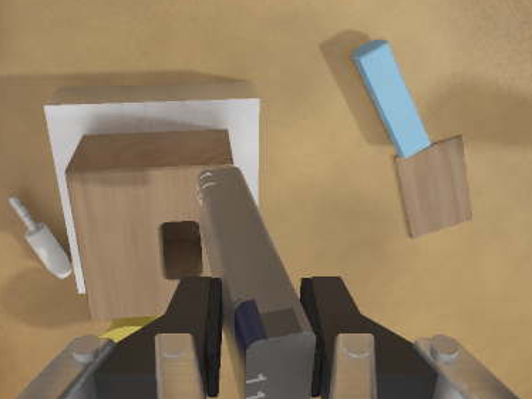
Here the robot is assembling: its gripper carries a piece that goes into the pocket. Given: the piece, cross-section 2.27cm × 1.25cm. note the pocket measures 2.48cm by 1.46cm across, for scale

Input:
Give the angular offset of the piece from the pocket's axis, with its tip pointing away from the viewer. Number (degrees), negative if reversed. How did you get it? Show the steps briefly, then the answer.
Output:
Tip at (220, 203)
50 mm back along its center line: (267, 345)
If it were straight, that would be at (234, 343)
The difference has a component of 5.5 px away from the viewer
At about 3.86 px/mm, that's 5.5 / 3.86 = 1.4 mm
Its tail end leans asin(1.4 / 50) = 2° that way, so its tip points toward the viewer
Final answer: -2
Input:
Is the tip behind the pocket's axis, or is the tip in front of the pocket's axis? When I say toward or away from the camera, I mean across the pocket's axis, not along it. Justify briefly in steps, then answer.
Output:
Tip at (220, 203), pocket at (180, 251)
Gap along the axis ≈ 21.7 mm
Pushed straight in, it lands at (216, 167)
Its miss has a component of 82.3 px toward the viewer
Scale that way ≈ 2.54 px/mm
Offset = 82.3 / 2.54 = 32.4 mm
Final answer: in front
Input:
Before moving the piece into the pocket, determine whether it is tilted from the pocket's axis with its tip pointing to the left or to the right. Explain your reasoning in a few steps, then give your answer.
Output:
Tip at (220, 203)
50 mm back along its center line: (267, 345)
If it were straight, that would be at (234, 343)
The difference has a component of 33.3 px to the right
At about 5.21 px/mm, that's 33.3 / 5.21 = 6.4 mm
Its tail end leans asin(6.4 / 50) = 7° that way, so its tip points to the left
Final answer: left
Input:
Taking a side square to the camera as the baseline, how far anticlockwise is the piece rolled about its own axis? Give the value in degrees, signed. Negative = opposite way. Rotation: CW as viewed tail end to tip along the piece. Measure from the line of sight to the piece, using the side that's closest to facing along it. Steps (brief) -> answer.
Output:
Across its tip, its midline runs from (198, 205) to (242, 200)
Square to the camera, that would run from (199, 210) to (241, 196)
So it's rolled about 14° clockwise
Final answer: -14
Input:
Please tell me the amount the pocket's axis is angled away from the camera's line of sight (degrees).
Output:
37 deg
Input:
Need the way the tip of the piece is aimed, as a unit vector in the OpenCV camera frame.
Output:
[-0.23, -0.44, 0.87]
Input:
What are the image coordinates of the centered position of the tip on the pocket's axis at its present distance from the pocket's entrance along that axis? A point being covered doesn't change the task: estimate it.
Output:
(179, 295)
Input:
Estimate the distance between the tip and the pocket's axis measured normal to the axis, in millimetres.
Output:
34.8 mm
